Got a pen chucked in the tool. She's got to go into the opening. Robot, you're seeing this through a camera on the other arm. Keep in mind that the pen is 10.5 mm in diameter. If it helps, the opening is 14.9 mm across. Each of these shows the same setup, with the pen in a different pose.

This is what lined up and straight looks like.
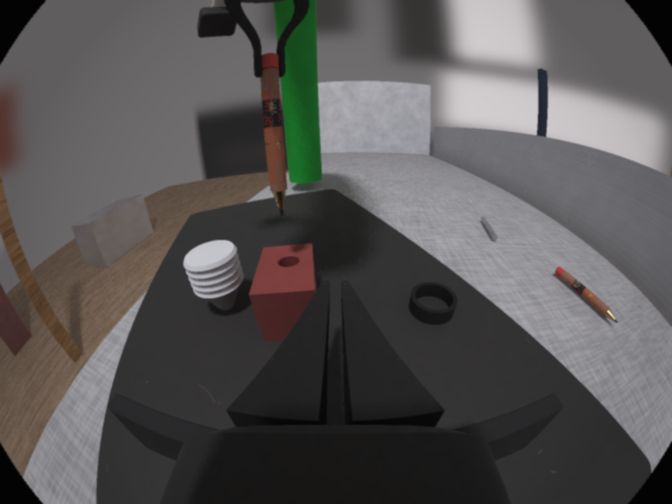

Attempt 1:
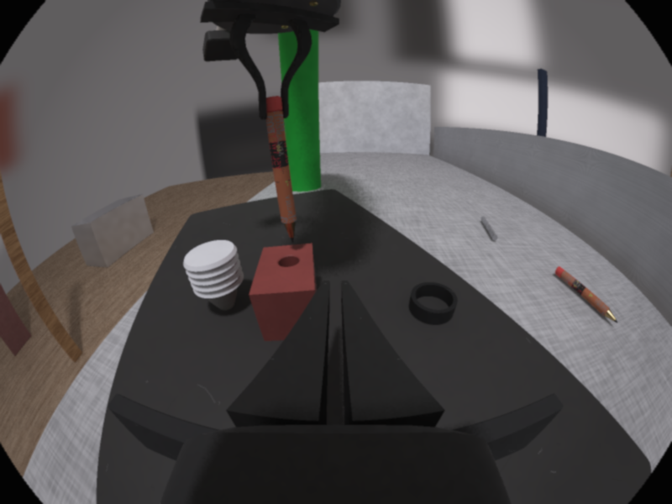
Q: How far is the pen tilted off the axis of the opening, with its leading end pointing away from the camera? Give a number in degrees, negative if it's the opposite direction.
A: 1

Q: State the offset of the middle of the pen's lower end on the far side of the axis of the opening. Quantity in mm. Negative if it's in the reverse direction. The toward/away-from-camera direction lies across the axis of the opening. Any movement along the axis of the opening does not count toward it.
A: 11.8
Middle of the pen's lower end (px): (292, 242)
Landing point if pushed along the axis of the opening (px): (294, 251)

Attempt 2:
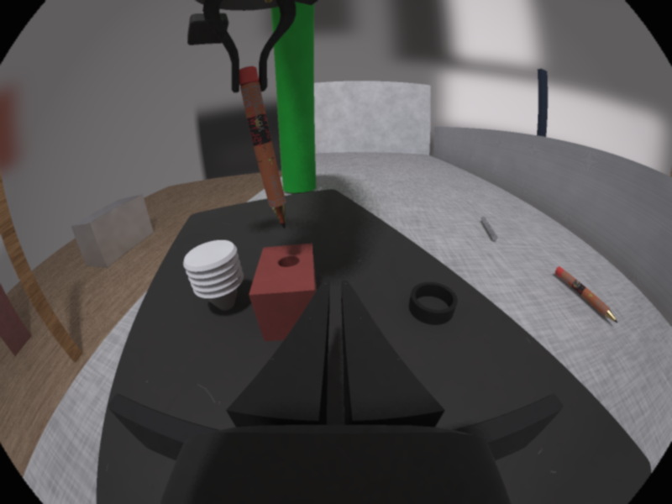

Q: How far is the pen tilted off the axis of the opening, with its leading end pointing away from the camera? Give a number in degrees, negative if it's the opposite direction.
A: 3

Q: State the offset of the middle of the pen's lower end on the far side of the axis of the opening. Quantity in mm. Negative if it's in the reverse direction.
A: -1.2
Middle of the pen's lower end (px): (284, 228)
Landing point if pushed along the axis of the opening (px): (289, 261)

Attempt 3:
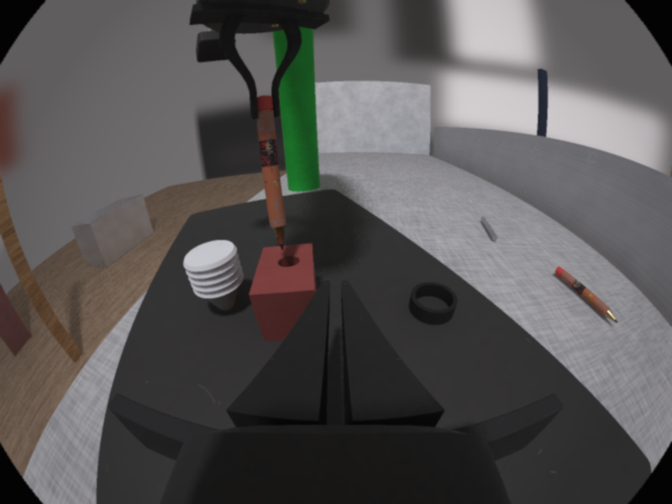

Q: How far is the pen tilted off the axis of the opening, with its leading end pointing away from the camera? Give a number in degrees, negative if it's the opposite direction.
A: -8

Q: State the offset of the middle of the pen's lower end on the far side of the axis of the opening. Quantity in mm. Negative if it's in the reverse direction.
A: -1.1
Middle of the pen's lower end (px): (282, 249)
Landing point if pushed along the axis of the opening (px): (284, 262)

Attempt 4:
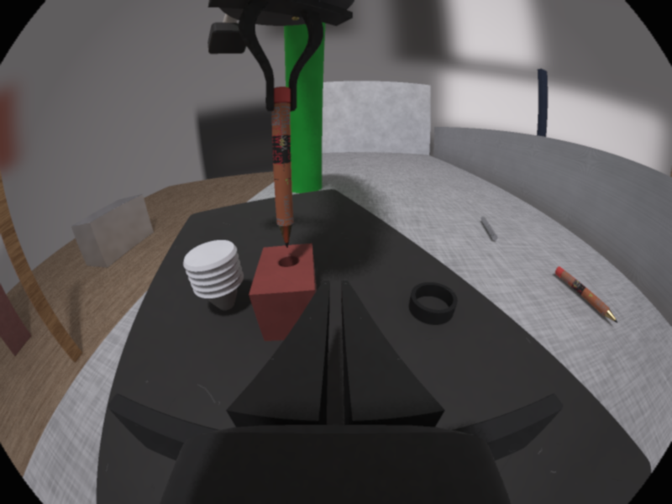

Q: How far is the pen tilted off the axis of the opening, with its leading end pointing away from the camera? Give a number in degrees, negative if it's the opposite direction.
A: -2

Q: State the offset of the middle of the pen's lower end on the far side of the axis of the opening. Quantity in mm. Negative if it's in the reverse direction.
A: -2.4
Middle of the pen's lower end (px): (287, 247)
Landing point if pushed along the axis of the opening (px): (289, 262)

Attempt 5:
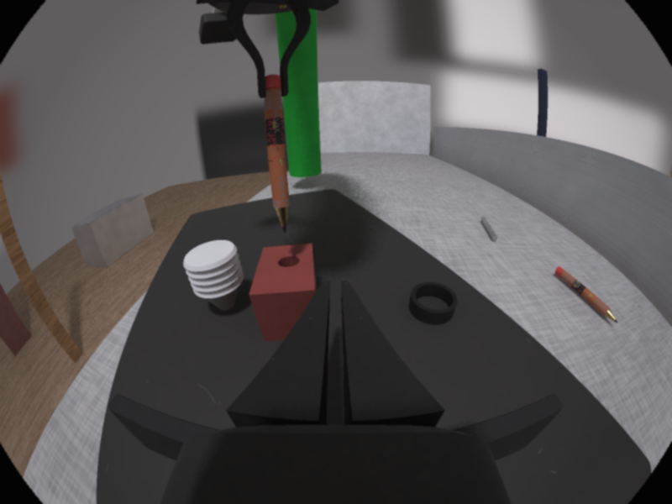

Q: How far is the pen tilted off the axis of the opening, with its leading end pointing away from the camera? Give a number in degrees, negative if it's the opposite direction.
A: -7

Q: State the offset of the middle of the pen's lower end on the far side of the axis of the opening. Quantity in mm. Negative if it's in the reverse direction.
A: -2.2
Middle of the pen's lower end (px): (284, 232)
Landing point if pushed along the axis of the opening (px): (289, 262)

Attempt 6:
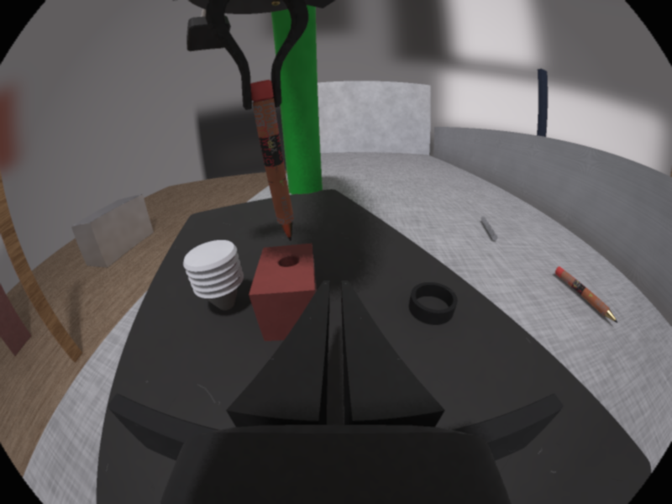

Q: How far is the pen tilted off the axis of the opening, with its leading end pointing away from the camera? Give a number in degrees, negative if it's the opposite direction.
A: 13

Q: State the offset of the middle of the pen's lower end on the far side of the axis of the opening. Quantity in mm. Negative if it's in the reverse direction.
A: 0.5
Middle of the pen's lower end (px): (290, 240)
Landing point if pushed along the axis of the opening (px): (293, 259)

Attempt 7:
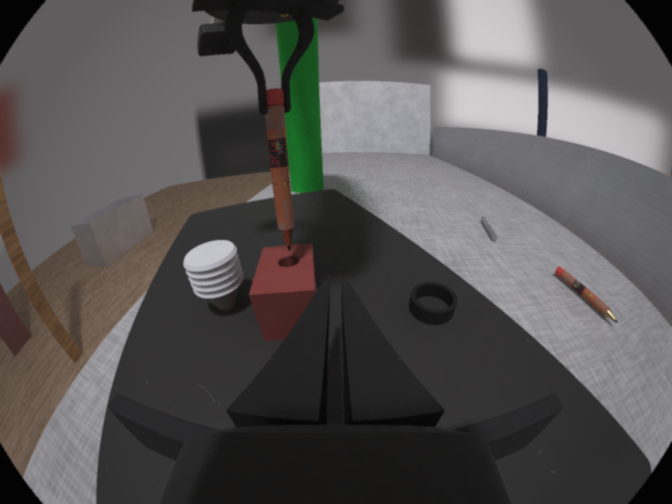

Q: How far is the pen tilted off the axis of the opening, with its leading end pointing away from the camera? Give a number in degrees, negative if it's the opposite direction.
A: 0

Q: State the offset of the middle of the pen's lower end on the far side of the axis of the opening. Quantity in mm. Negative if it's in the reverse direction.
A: -4.2
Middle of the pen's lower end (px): (289, 250)
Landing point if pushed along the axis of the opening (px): (291, 263)
